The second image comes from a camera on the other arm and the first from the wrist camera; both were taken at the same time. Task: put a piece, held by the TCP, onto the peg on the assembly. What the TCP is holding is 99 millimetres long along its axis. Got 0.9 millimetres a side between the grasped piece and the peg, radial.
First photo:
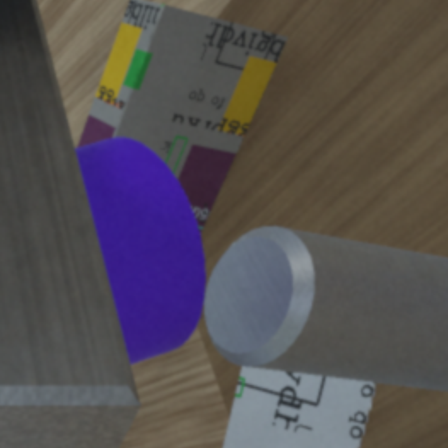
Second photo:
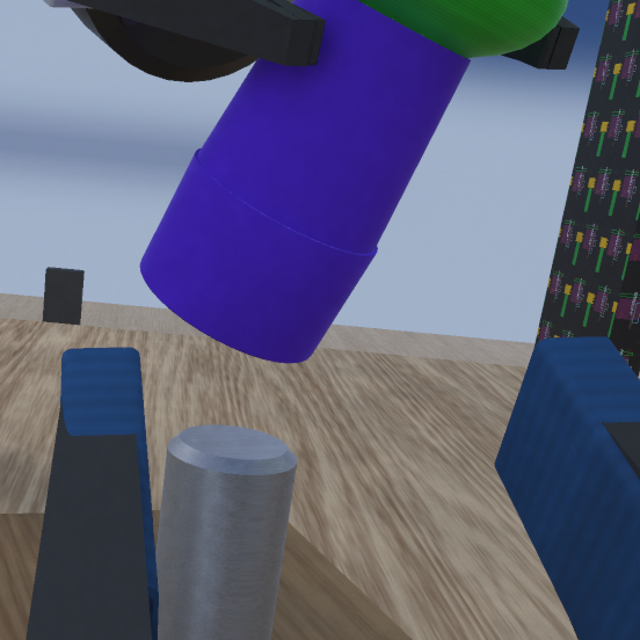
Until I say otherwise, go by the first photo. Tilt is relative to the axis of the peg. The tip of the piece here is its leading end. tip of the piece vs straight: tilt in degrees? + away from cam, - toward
-2.3°

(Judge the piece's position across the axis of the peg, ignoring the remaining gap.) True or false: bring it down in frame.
True

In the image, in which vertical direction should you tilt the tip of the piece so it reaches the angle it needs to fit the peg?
Down

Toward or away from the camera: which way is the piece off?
Toward the camera

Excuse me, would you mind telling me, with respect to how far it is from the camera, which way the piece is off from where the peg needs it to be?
Too near the camera
